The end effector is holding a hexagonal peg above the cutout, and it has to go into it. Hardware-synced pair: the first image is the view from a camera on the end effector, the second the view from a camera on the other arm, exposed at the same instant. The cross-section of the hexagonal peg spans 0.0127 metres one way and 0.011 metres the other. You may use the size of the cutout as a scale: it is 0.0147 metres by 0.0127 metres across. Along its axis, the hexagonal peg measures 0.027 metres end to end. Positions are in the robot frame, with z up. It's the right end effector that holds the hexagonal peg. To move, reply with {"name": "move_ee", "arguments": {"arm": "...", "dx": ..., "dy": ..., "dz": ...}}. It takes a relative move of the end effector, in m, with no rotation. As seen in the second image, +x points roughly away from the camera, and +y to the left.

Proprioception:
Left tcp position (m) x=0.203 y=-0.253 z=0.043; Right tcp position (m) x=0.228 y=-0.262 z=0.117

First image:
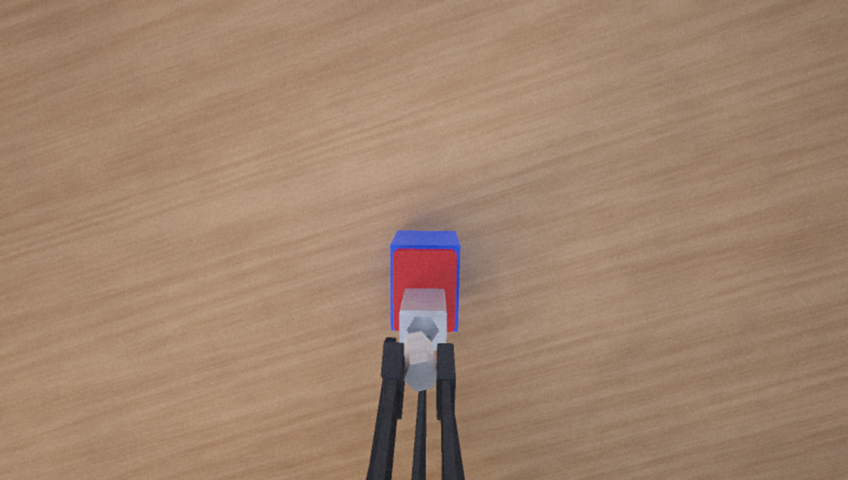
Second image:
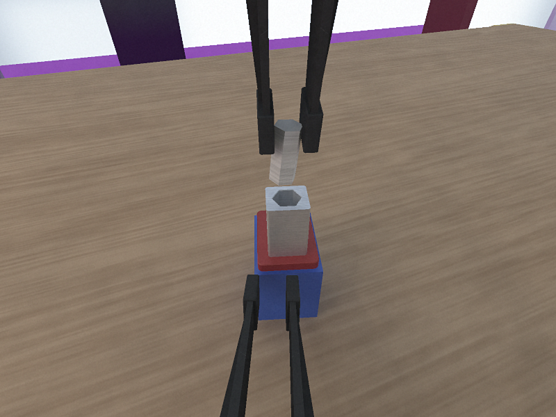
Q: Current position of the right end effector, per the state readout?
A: x=0.228 y=-0.262 z=0.117
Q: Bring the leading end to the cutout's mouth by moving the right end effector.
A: {"name": "move_ee", "arguments": {"arm": "right", "dx": 0.001, "dy": -0.003, "dz": -0.013}}
